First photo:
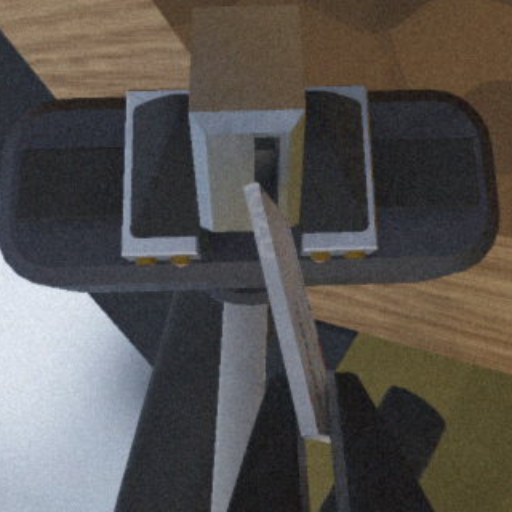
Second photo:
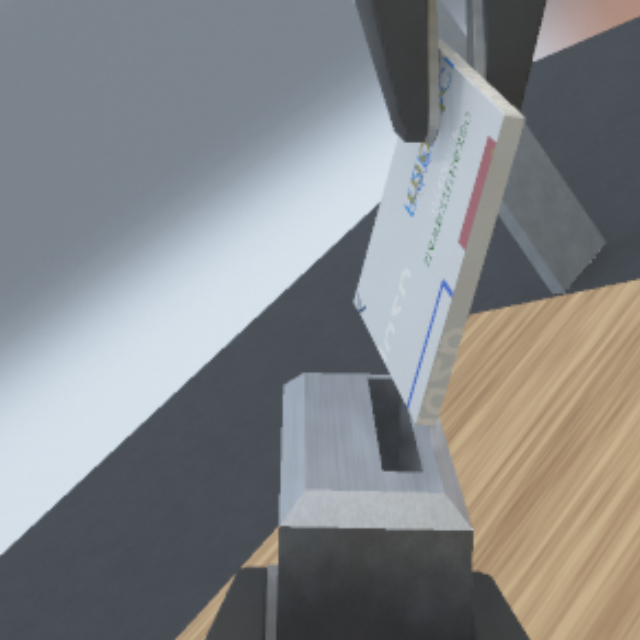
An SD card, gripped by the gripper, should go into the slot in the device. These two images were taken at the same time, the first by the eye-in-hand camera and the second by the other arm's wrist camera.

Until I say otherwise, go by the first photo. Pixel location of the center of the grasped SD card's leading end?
[267, 204]
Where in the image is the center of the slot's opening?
[266, 180]
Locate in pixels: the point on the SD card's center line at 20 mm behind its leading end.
[301, 343]
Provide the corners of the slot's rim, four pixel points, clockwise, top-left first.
[254, 137], [280, 136], [277, 218], [255, 218]
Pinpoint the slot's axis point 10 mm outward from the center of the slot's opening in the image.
[268, 241]
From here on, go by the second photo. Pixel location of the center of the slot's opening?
[392, 420]
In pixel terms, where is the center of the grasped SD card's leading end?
[391, 360]
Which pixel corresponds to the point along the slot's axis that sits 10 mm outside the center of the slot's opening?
[395, 324]
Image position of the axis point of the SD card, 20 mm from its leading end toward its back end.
[440, 184]
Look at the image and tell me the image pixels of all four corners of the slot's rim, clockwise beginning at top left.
[367, 377], [401, 378], [423, 472], [382, 471]
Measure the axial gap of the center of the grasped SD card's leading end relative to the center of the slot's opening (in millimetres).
5.4
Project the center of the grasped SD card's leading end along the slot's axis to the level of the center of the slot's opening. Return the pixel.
[389, 411]
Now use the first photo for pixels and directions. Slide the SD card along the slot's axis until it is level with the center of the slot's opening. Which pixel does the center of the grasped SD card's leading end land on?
[266, 171]
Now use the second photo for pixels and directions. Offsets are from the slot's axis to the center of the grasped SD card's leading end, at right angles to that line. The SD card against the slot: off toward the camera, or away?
away
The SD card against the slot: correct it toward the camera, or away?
toward the camera
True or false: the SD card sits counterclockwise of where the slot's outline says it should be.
True.
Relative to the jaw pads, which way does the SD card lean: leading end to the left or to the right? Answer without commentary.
Left
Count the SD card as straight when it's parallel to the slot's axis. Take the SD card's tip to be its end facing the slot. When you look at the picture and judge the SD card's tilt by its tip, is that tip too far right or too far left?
The tip is too far left.
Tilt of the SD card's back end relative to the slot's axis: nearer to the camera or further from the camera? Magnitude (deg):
9° nearer
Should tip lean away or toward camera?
toward
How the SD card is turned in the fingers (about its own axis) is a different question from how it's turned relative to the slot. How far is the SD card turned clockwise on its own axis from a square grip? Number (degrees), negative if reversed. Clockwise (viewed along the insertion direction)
-12
